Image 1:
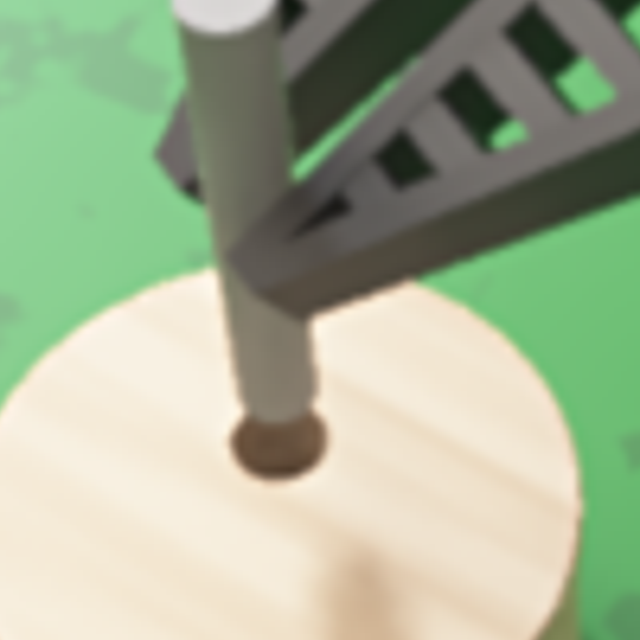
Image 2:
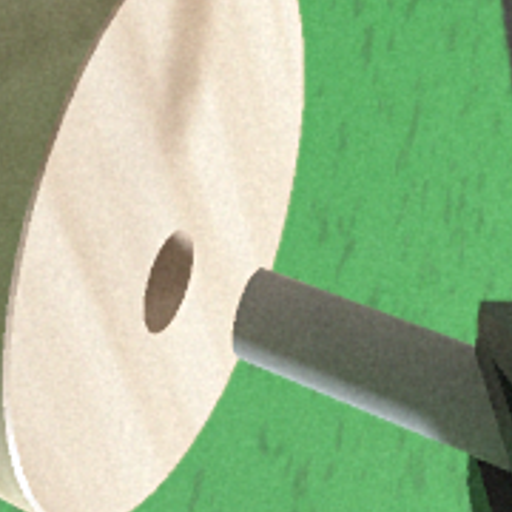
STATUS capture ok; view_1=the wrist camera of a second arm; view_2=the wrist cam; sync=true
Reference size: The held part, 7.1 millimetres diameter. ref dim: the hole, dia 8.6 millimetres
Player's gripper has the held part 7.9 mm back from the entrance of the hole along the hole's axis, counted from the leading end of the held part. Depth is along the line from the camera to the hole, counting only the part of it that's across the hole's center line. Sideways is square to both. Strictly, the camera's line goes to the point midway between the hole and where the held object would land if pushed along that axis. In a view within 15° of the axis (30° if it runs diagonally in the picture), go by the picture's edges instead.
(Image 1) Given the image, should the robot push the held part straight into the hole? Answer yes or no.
Yes. It's lined up and straight, so push it straight in.

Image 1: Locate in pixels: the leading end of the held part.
x=277, y=387

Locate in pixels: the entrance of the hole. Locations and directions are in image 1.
x=279, y=440

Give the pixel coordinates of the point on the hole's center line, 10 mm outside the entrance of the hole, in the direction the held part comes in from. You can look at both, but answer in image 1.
x=270, y=371

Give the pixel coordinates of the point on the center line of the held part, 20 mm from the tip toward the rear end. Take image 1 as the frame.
x=256, y=235

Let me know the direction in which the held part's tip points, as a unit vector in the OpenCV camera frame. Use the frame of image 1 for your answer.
[-0.04, 0.60, 0.80]

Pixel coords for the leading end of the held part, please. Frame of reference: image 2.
x=251, y=312

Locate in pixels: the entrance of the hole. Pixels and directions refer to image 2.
x=169, y=280

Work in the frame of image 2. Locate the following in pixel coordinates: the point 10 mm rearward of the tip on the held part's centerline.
x=368, y=358

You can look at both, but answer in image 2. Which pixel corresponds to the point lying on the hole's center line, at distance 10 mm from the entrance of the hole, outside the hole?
x=276, y=322

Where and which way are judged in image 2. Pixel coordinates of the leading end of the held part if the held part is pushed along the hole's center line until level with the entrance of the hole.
x=167, y=279

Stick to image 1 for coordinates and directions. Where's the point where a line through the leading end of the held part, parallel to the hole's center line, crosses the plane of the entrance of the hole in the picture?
x=284, y=441
